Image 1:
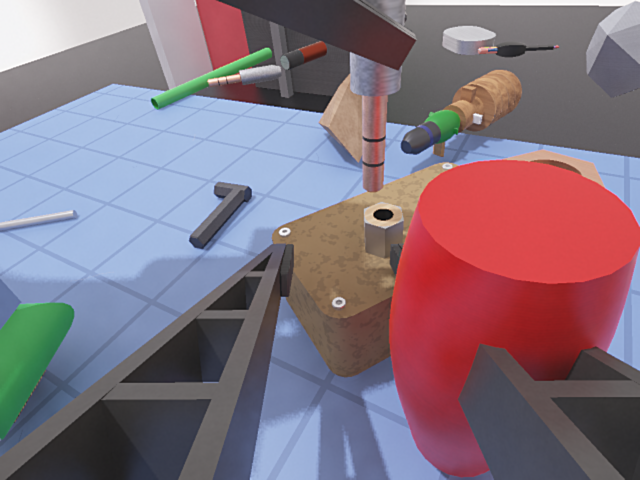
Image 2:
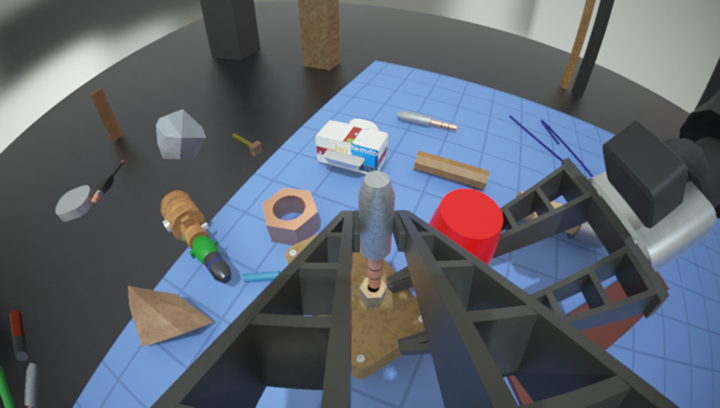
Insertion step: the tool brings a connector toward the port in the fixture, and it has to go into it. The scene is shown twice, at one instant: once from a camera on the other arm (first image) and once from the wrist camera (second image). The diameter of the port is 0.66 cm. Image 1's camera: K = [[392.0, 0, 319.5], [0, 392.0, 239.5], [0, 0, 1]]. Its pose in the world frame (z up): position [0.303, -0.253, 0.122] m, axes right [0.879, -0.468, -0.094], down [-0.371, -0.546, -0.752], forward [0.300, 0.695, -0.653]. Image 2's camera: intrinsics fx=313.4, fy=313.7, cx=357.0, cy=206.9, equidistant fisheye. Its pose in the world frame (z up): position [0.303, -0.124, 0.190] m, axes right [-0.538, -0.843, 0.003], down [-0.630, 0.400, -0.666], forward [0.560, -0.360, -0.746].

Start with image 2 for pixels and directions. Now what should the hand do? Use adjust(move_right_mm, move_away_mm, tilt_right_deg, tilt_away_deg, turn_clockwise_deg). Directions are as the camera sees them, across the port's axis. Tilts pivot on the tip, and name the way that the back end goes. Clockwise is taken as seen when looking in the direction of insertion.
adjust(-0.4, 3.2, 2, -1, 0)
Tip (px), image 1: [372, 188]
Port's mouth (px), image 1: [383, 214]
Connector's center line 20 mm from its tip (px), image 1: [374, 125]
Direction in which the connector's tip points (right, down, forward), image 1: [0.06, 0.77, 0.63]
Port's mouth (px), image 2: [373, 287]
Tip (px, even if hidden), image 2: [374, 283]
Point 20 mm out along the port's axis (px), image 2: [375, 267]
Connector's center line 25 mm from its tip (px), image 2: [375, 254]
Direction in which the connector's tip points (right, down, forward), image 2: [0.03, 0.69, 0.73]
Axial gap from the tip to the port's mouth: 10.0 mm
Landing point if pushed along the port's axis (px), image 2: [373, 292]
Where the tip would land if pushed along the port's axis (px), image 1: [373, 214]
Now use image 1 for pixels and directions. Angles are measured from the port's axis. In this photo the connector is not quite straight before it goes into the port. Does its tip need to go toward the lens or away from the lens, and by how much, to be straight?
Away from the lens, 2°
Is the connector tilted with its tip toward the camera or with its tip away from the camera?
It's tilted 2° with its tip toward the camera.
